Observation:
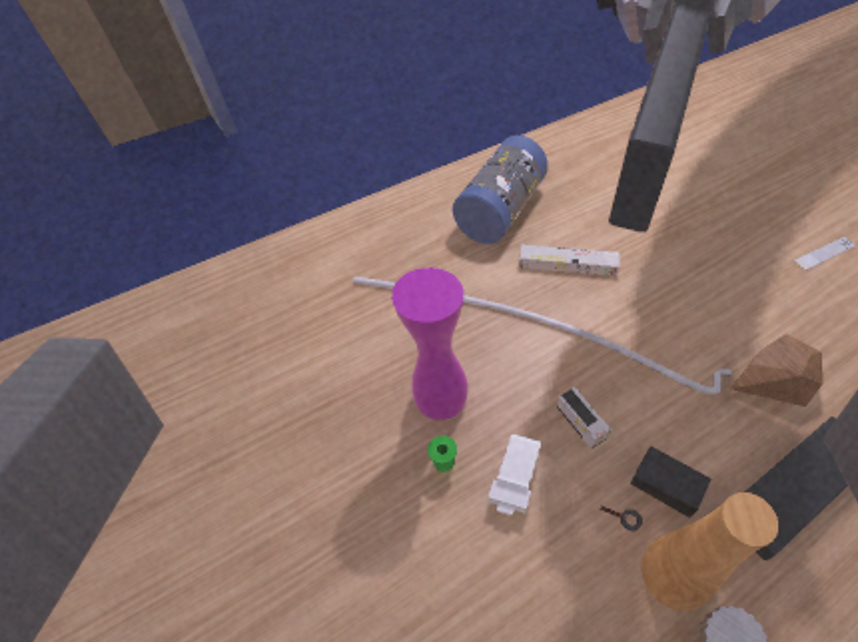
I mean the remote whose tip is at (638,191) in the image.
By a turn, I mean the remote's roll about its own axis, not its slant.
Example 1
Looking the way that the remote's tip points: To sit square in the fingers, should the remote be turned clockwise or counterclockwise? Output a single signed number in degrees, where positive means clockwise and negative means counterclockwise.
20
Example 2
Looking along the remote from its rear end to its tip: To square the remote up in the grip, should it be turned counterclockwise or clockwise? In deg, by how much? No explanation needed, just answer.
clockwise, 20°
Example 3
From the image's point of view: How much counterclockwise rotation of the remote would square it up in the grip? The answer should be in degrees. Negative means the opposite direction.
20
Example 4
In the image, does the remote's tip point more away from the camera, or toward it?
toward
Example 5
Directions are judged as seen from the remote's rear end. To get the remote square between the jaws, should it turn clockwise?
yes
